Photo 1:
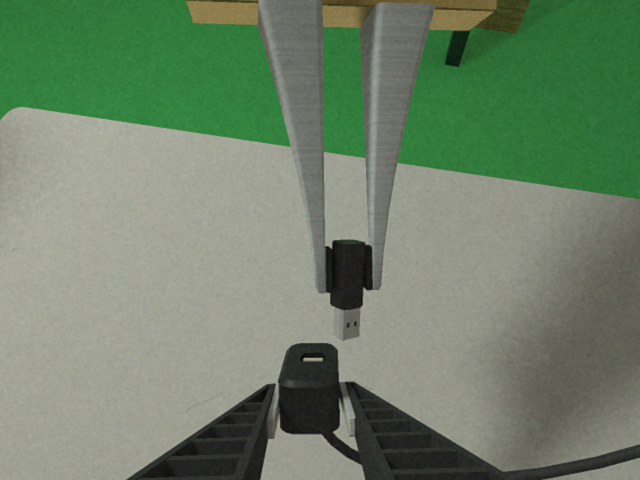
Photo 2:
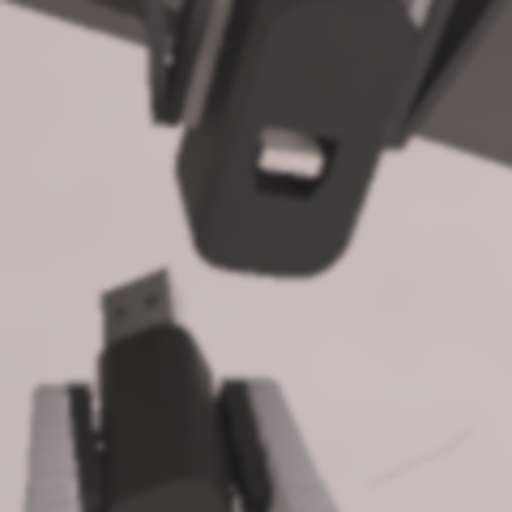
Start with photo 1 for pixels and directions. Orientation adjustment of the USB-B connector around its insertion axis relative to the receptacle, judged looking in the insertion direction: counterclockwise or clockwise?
clockwise

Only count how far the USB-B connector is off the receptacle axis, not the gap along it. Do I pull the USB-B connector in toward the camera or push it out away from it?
Pull it in toward the camera, 19.4 mm.

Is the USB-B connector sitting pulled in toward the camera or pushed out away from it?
Pushed out away from the camera, 19.4 mm.

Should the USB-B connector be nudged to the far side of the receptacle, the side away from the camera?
No

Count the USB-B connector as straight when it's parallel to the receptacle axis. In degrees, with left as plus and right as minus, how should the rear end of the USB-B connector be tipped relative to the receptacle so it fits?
+3.3°

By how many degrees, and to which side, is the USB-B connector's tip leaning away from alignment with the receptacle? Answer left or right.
3.3 degrees, left

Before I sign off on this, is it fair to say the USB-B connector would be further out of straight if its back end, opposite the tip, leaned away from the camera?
No

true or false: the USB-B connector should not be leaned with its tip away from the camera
true

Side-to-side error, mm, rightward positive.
11.6 mm

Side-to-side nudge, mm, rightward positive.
-11.6 mm
